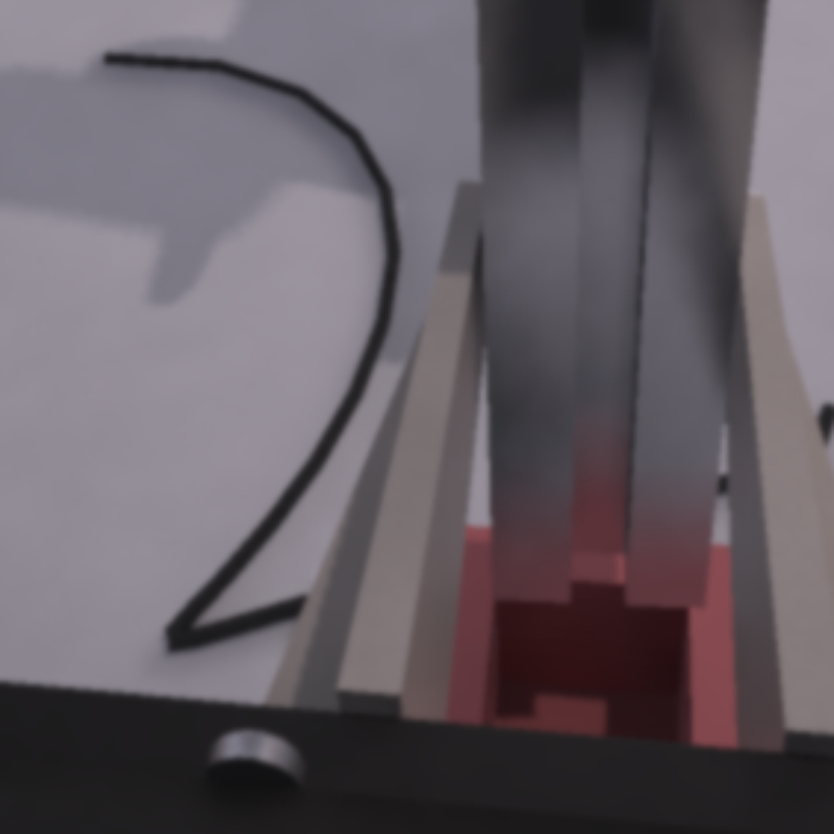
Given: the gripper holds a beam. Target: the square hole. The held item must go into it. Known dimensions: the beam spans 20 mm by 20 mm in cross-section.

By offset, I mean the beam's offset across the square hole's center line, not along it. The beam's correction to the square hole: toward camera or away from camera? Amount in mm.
Toward camera, 5.9 mm.
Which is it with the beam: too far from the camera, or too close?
Too far from the camera, 5.9 mm.
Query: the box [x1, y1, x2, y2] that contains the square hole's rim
[477, 573, 693, 778]
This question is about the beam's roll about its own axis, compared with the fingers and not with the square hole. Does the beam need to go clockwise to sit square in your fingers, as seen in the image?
Yes
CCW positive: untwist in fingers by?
-3°
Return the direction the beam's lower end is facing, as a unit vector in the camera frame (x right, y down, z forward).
[0.03, 0.83, 0.55]
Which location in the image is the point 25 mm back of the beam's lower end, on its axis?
[602, 336]
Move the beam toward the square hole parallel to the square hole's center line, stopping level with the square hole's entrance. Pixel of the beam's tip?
[592, 618]
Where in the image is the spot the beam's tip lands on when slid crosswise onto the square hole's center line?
[592, 566]
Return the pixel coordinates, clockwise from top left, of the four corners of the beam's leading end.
[500, 434], [690, 440], [705, 608], [492, 599]
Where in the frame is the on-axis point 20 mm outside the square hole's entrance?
[592, 545]
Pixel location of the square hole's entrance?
[588, 669]
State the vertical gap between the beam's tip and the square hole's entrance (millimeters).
16.9
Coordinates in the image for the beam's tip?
[596, 515]
